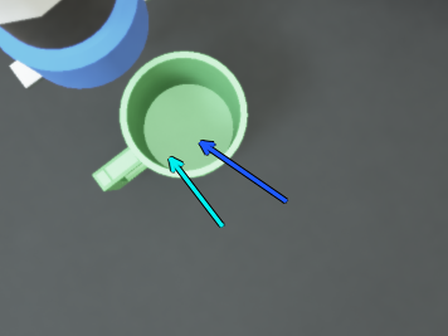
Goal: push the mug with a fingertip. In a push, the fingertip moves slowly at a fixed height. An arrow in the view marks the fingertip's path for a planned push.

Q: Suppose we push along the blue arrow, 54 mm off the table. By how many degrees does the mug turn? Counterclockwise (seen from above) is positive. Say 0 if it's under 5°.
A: 0
